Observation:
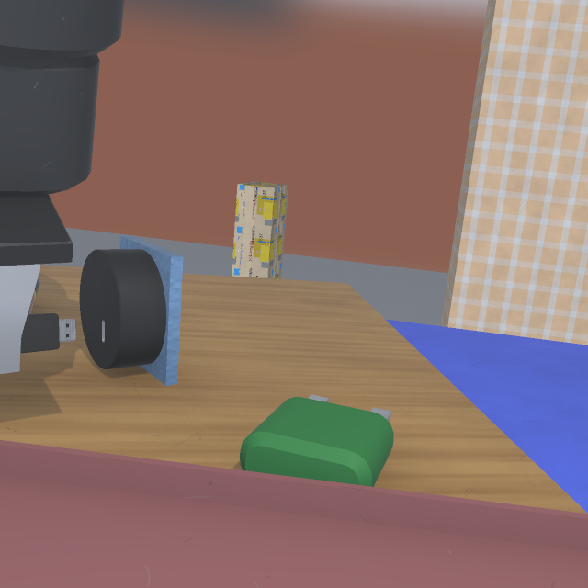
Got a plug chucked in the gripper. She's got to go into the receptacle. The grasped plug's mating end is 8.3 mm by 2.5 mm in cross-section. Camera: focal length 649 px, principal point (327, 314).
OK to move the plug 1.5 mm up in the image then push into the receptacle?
No. That move goes the wrong way. Tilt the plug's back end 9.6° away from the camera, pivoting on its tip. Twist it 10.3° clockwise, as seen from its back end. Shift the plug 1.5 mm down in the image. Then slide it straight in.

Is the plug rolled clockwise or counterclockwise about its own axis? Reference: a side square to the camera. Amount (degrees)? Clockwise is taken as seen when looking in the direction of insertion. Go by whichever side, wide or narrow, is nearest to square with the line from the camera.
clockwise, 6.7°
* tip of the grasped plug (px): (74, 329)
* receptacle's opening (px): (103, 331)
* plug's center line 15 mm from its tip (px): (33, 332)
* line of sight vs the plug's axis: 63.9°
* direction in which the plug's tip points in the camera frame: [0.67, -0.06, 0.74]

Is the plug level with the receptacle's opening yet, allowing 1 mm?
no
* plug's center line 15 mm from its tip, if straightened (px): (31, 333)
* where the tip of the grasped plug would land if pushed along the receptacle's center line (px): (103, 327)
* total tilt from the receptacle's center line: 9.6°
